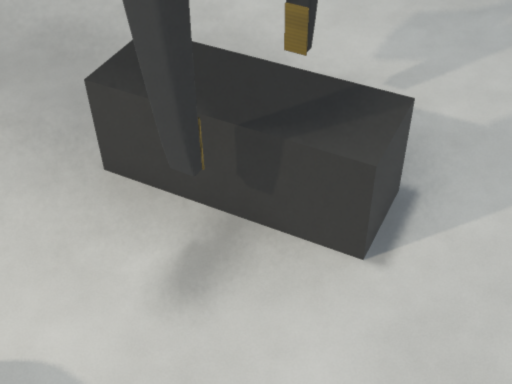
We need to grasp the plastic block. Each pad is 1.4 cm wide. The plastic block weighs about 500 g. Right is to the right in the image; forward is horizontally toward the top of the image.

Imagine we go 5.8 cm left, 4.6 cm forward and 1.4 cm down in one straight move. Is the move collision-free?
Yes
